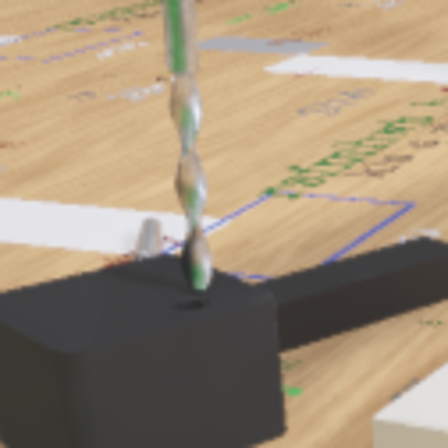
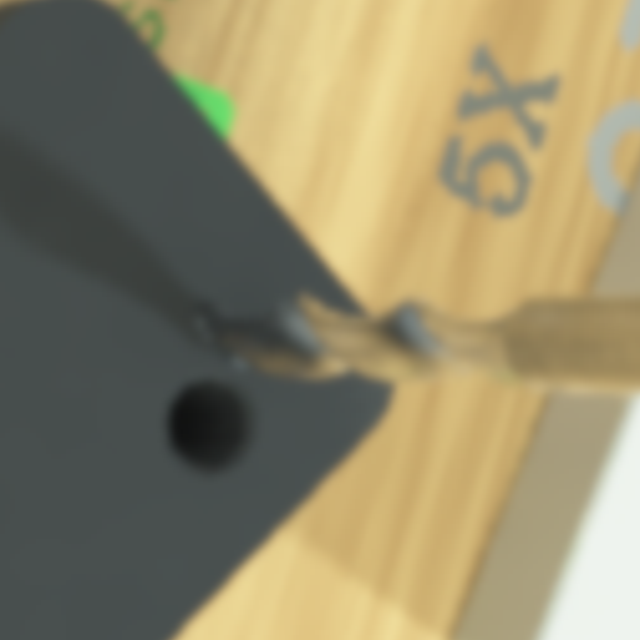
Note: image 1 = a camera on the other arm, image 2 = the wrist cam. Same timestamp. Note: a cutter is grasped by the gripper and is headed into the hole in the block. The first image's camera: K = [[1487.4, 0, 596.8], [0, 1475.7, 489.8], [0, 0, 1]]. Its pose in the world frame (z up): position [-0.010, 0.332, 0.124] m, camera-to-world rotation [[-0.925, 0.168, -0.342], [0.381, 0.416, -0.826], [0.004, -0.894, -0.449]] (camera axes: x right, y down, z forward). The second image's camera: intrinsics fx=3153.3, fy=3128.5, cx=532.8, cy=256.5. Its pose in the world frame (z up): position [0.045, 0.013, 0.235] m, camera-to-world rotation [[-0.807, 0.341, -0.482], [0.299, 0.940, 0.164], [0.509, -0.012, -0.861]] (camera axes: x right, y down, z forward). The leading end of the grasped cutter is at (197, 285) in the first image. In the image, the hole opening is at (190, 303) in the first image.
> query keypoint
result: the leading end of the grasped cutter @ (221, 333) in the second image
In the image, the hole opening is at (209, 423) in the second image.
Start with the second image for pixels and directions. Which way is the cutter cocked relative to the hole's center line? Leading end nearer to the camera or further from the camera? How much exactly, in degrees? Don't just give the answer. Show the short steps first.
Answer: If it were straight, the cutter would be seen about 25° from end-on
It's seen about 28° from end-on
Its tail end leans 28 - 25 = 3° further from the camera, so its leading end points nearer to the camera
So: Nearer, 3°
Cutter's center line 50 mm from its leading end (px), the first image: (179, 20)
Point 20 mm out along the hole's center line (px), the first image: (177, 200)
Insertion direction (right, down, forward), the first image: [0.00, 0.89, 0.45]
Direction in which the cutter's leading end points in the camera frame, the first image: [-0.06, 0.89, 0.45]
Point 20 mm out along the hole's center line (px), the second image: (337, 433)
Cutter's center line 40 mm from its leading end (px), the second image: (532, 341)
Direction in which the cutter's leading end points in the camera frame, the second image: [-0.55, 0.01, 0.83]
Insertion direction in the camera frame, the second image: [-0.51, 0.01, 0.86]
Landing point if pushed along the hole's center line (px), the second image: (213, 333)
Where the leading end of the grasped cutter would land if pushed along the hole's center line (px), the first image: (198, 292)

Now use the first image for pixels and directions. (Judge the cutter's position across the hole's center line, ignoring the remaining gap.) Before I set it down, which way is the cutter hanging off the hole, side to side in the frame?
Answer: Right
